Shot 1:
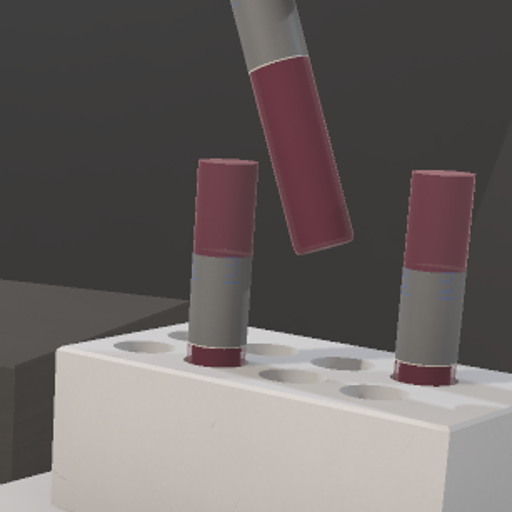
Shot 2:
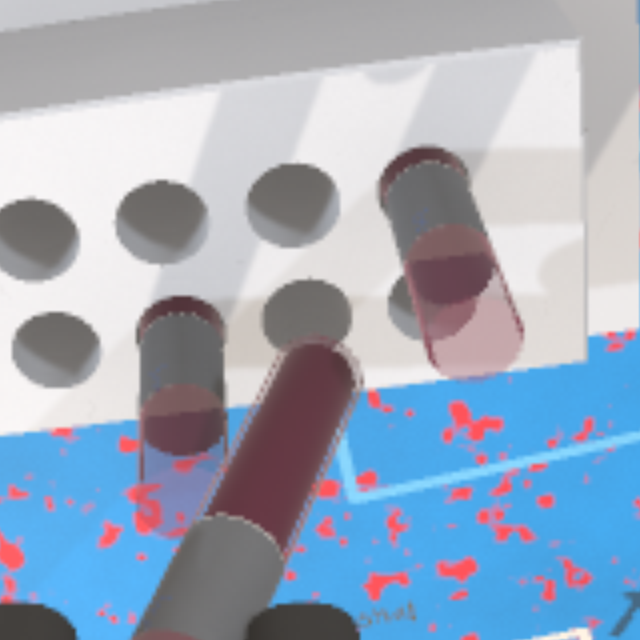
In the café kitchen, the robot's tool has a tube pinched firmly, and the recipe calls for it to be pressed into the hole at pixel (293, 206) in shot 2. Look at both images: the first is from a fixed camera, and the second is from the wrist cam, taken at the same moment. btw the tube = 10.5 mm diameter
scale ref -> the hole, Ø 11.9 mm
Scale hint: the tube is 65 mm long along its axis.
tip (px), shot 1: (325, 248)
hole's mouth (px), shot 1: (343, 363)
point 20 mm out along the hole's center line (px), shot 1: (352, 254)
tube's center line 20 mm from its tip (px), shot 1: (296, 136)
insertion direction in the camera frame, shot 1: [-0.03, 0.97, 0.25]
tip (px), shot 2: (321, 368)
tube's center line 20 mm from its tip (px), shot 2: (271, 476)
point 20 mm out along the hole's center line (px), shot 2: (306, 285)
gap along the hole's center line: 22.1 mm
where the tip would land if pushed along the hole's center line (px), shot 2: (306, 275)
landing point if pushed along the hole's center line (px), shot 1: (315, 371)
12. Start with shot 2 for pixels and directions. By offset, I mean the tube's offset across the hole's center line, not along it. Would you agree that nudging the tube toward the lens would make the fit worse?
No
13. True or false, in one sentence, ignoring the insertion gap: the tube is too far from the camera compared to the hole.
True, it is too far from the camera.
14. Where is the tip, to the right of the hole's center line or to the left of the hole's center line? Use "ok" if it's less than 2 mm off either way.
ok
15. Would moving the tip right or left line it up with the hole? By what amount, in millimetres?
0.1 mm left
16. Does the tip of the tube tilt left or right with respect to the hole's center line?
right
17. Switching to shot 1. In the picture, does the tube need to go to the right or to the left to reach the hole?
It needs to go to the right.
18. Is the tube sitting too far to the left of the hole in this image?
Yes
